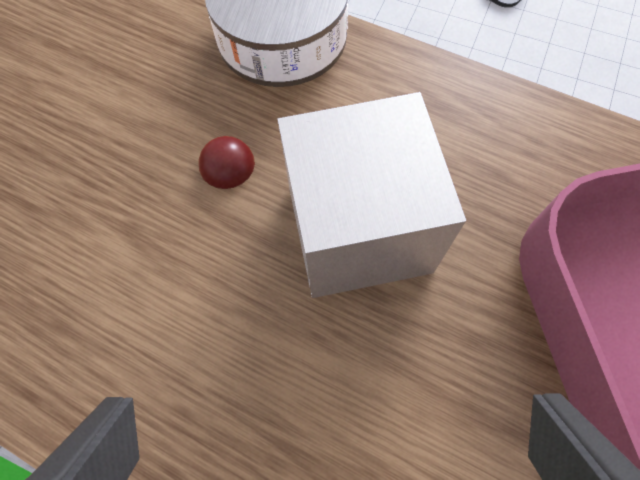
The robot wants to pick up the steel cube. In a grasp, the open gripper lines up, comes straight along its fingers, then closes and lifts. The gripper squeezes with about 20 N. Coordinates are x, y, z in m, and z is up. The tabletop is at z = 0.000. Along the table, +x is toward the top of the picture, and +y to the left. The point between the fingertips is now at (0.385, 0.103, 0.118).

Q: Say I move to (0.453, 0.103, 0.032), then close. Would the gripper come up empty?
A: Yes.

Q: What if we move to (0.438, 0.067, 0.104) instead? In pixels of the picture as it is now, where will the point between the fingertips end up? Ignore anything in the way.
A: (451, 236)

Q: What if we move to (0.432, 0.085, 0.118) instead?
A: (398, 240)

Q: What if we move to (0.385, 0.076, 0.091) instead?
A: (429, 428)
